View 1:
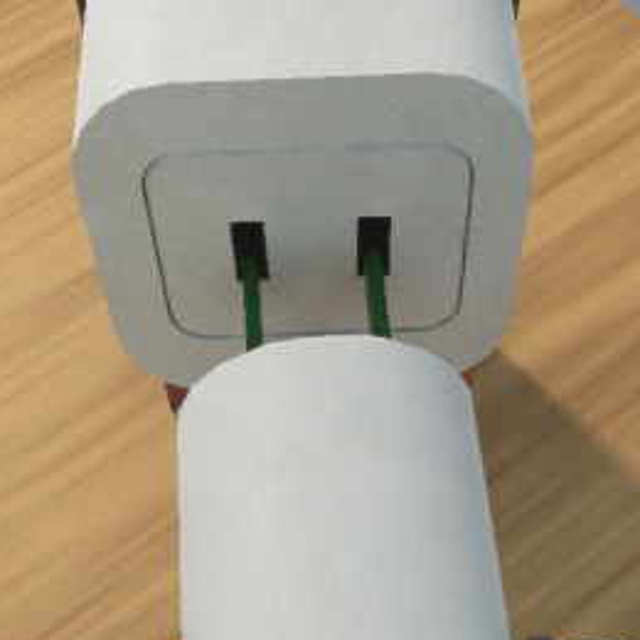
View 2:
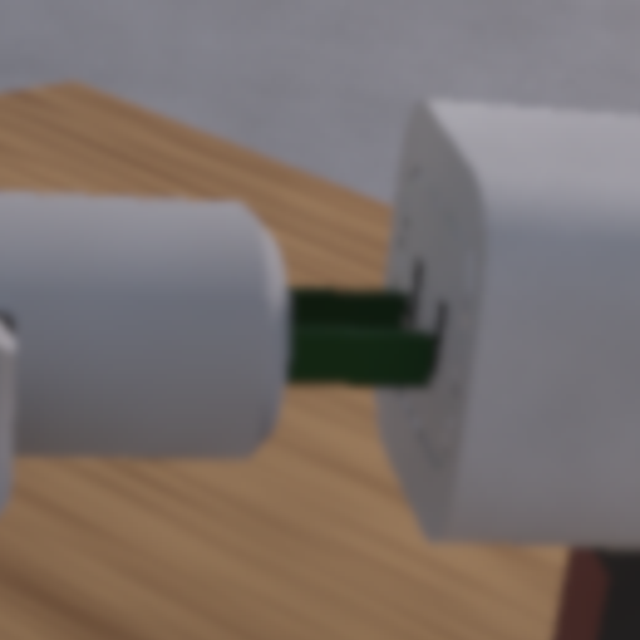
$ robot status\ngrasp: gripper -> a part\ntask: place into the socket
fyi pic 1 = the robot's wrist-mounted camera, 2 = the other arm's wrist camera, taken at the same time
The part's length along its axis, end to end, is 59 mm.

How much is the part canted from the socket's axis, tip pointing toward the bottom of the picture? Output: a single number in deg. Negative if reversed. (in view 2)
-1
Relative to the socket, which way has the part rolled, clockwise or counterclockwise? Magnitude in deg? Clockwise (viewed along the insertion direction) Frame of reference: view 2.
0 deg
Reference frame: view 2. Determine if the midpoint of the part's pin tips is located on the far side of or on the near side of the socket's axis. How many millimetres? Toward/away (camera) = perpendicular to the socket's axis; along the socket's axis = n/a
Far side, 1 mm
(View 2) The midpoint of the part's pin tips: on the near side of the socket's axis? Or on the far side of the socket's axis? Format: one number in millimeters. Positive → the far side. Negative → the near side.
1
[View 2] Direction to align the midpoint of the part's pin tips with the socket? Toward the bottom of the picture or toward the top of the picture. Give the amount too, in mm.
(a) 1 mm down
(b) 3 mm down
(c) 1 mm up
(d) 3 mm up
d
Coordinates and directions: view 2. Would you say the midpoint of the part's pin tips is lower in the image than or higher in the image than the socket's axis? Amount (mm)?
Lower, 3 mm
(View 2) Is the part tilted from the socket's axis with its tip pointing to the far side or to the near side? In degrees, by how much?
Far side, 2 deg
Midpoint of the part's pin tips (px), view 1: (311, 273)
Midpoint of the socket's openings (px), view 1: (311, 250)
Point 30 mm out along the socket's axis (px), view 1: (320, 493)
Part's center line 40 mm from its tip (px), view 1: (342, 607)
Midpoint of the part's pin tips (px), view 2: (419, 339)
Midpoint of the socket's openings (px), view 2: (426, 315)
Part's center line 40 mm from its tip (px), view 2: (67, 327)
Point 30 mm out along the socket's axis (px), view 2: (162, 301)
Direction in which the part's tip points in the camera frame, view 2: [0.96, -0.04, 0.29]
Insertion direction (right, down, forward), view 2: [0.97, -0.01, 0.25]
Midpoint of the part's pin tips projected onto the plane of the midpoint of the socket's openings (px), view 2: (423, 339)
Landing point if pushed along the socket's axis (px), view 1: (311, 270)
